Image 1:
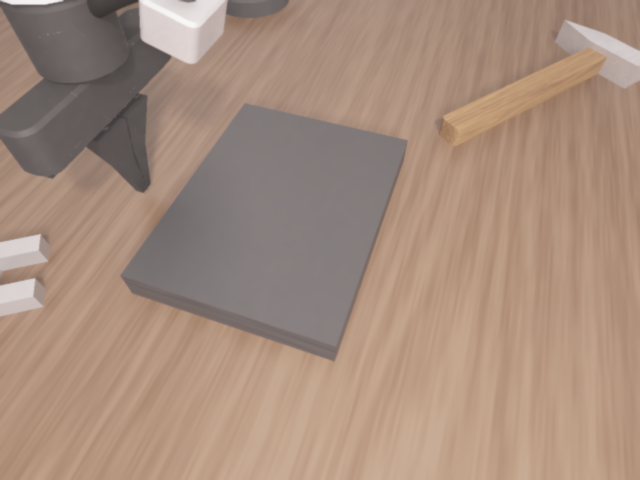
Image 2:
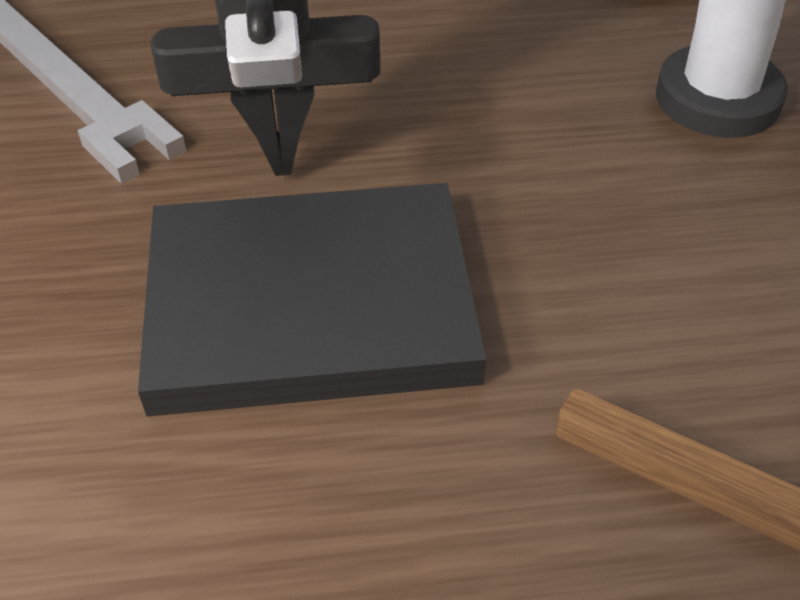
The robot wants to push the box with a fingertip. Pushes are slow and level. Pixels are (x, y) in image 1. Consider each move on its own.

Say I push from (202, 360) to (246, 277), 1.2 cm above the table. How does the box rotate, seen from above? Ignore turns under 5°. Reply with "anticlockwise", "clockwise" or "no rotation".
no rotation

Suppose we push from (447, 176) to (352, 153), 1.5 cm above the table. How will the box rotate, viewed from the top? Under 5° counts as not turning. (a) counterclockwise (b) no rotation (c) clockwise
a

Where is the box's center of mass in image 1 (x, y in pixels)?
(282, 210)

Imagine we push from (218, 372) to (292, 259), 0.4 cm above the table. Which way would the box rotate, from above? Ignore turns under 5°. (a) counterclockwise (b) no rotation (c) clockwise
a

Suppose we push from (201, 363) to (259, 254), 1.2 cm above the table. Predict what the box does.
It slides along with almost no turn.

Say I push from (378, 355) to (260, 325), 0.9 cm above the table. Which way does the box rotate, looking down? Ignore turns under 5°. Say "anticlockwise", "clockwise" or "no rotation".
clockwise

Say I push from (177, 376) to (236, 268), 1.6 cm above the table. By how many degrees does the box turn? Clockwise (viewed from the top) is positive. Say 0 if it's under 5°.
0

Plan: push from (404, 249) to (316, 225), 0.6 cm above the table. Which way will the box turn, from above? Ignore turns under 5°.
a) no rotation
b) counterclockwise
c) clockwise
a

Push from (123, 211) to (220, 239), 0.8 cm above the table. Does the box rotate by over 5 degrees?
Yes

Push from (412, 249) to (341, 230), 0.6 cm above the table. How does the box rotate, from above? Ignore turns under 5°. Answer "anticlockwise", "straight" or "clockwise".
straight
